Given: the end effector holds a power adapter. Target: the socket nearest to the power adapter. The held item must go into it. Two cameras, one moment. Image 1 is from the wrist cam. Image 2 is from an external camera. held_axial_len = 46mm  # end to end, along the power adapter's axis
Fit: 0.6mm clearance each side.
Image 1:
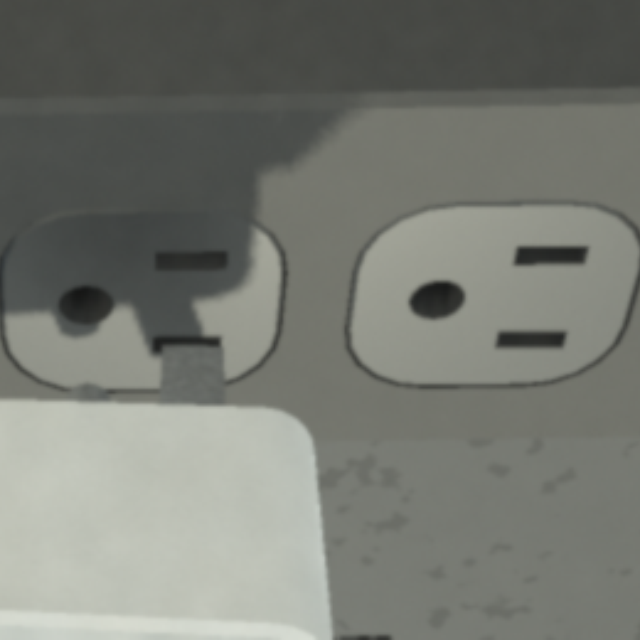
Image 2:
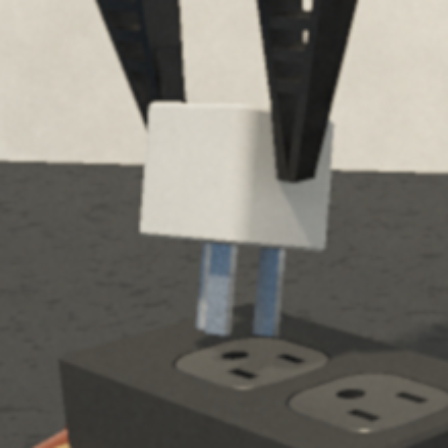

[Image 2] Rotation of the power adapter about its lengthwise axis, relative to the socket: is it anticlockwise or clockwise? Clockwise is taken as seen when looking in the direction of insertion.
anticlockwise
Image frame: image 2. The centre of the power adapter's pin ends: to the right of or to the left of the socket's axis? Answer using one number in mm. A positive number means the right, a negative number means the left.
-5.0
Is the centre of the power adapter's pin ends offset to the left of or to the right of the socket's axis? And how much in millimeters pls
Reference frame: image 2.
left, 5.0 mm
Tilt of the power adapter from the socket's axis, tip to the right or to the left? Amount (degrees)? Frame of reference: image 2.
left, 9 degrees
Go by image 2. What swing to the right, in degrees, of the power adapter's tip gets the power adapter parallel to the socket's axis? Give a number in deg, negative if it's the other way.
9
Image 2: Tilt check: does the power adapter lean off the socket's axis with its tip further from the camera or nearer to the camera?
nearer
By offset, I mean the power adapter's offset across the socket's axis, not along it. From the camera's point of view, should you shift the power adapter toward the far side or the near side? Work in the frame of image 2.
The far side
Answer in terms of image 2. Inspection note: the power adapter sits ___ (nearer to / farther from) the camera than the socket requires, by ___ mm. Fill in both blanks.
Nearer to, 3.7 mm
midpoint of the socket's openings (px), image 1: [141, 304]
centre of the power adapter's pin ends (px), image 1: [144, 401]
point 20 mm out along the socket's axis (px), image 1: [152, 460]
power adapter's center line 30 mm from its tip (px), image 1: [129, 608]
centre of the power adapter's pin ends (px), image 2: [225, 333]
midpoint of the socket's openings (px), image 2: [252, 361]
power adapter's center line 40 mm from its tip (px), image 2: [240, 142]
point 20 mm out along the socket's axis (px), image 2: [245, 271]
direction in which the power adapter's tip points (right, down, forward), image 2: [-0.09, 0.99, 0.05]
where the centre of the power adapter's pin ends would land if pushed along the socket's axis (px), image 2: [228, 368]
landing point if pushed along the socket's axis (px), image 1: [140, 344]
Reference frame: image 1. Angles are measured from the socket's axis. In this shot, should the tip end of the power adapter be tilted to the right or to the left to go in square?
It should be tilted to the left.
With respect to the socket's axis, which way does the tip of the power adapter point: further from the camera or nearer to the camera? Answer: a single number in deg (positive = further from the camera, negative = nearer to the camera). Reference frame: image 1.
16
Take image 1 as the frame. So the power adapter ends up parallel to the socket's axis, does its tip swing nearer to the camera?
yes
